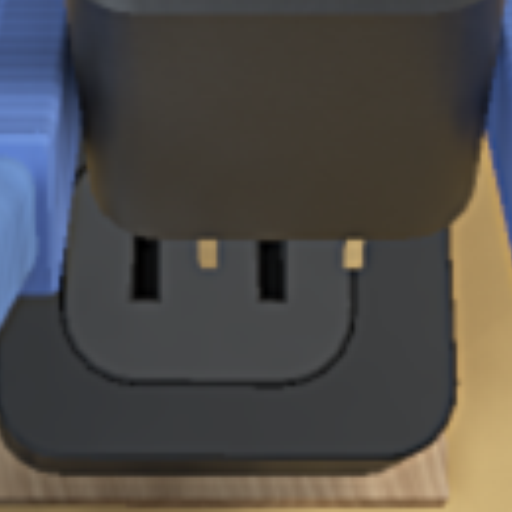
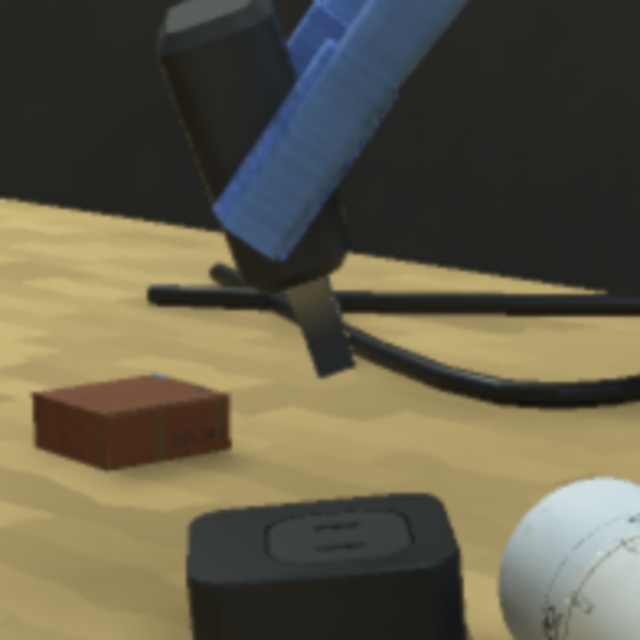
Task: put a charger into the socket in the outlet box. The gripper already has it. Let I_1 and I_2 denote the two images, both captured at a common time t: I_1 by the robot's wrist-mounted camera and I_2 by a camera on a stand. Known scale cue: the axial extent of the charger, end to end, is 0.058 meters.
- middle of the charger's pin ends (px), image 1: (280, 236)
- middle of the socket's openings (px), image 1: (208, 262)
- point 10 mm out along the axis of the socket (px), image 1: (216, 245)
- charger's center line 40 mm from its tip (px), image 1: (282, 12)
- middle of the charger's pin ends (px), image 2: (335, 361)
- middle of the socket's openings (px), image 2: (338, 535)
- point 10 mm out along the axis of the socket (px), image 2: (333, 476)
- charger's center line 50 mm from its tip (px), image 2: (227, 60)
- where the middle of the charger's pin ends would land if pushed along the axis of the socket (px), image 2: (350, 528)
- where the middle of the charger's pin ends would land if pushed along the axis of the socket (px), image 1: (249, 284)

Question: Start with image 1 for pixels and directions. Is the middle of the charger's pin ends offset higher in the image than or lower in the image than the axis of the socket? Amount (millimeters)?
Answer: lower, 2.1 mm

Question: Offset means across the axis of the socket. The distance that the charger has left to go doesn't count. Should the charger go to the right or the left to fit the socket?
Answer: It should go to the left.

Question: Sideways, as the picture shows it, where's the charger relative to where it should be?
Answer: Too far right

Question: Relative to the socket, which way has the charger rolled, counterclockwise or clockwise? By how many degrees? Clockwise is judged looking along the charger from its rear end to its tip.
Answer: clockwise, 1°

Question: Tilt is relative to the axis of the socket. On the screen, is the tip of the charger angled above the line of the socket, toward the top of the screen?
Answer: No

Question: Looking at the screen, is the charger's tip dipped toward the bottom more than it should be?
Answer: Yes

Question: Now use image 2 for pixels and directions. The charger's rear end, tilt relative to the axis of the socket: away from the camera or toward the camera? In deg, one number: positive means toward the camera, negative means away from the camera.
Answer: 6

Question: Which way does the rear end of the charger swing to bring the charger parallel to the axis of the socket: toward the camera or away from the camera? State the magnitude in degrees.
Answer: away, 6°
